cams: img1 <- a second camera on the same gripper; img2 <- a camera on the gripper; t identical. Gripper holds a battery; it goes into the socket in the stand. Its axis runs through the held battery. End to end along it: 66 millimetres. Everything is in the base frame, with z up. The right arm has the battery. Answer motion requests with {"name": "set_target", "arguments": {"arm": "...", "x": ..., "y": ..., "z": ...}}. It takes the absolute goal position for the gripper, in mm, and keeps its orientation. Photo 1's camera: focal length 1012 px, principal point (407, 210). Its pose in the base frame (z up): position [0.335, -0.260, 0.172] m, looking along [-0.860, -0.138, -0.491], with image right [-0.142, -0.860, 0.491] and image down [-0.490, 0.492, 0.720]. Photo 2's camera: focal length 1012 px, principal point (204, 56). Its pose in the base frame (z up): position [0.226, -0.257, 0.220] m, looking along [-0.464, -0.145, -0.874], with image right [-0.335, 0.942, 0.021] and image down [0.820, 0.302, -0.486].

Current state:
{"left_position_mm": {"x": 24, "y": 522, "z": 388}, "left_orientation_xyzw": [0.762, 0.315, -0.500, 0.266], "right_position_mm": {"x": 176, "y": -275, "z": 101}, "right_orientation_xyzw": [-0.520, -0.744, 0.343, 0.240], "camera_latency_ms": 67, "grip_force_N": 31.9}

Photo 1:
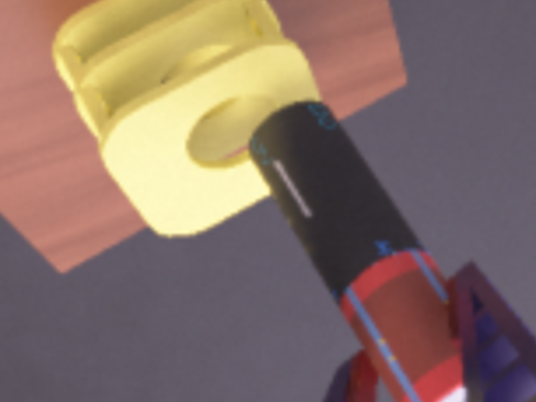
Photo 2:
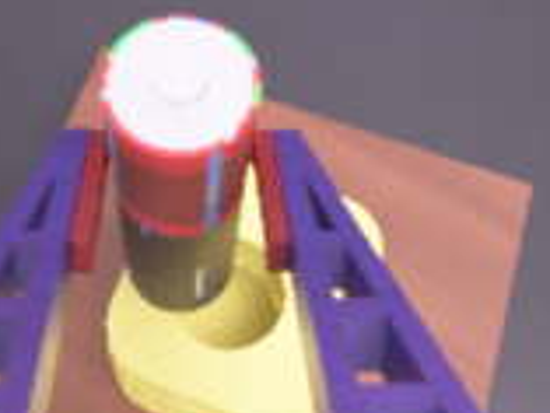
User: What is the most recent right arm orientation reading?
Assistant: [-0.520, -0.744, 0.343, 0.240]
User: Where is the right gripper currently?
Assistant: {"x": 176, "y": -275, "z": 101}
